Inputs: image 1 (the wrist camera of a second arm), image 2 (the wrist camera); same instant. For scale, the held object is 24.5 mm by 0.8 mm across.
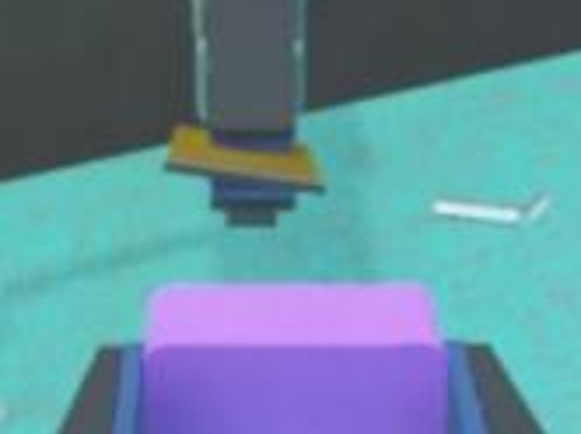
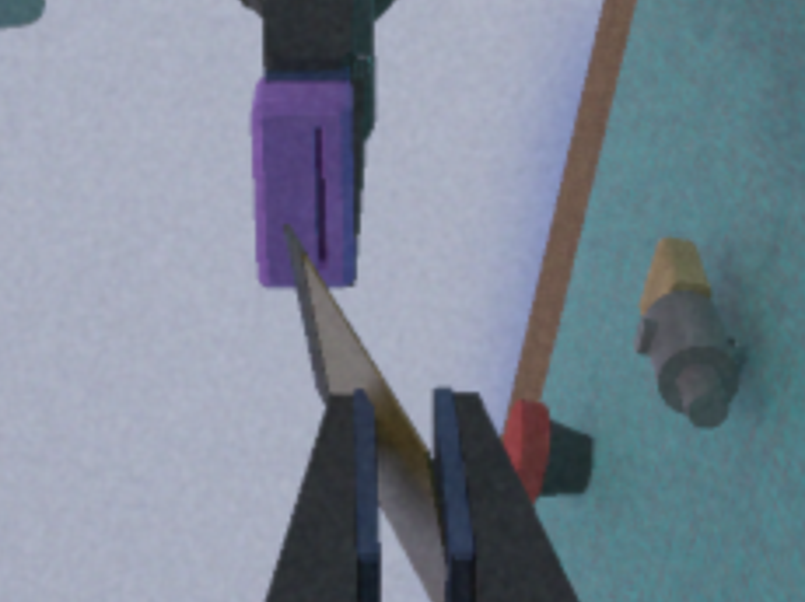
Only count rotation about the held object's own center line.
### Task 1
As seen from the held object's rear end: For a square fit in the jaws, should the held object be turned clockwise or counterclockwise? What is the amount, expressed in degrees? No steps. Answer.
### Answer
Clockwise, 8.9°
